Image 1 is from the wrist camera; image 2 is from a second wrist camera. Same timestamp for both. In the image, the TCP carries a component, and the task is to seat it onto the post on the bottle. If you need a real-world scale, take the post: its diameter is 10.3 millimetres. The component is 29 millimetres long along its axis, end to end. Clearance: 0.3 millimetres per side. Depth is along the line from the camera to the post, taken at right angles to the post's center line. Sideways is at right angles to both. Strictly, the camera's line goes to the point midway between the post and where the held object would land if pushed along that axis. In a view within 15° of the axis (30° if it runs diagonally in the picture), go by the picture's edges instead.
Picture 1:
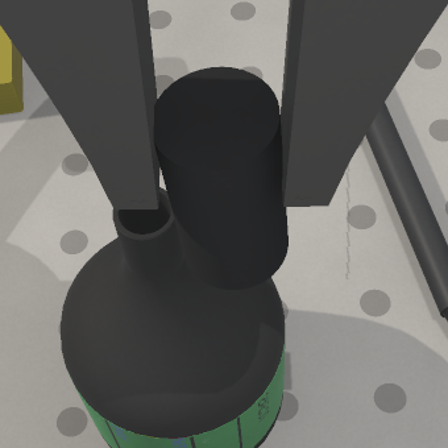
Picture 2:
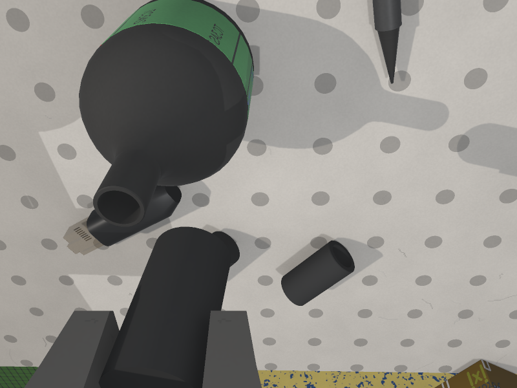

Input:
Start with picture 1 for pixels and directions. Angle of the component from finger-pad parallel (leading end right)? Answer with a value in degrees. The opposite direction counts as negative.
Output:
5

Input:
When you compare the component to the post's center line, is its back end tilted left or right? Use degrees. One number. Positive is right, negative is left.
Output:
-3

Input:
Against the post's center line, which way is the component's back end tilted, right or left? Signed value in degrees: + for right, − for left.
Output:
-3

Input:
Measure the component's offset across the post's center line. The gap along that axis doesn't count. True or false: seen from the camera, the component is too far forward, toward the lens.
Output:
True

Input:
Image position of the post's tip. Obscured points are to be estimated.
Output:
x=144, y=211

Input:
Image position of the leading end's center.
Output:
x=235, y=244

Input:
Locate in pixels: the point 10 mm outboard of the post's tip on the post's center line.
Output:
x=135, y=173

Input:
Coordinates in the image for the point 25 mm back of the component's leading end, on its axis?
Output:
x=218, y=139

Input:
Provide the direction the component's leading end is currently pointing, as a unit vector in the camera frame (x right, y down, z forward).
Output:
[0.14, 0.43, 0.89]

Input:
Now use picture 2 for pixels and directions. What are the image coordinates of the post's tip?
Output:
x=119, y=207

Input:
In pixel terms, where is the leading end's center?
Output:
x=192, y=254

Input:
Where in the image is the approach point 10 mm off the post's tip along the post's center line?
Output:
x=101, y=243

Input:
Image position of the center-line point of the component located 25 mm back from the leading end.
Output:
x=158, y=370

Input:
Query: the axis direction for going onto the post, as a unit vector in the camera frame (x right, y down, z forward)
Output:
[0.05, -0.61, 0.79]

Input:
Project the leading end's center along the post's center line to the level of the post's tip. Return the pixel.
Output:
x=195, y=242

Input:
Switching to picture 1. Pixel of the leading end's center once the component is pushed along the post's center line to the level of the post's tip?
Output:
x=236, y=256
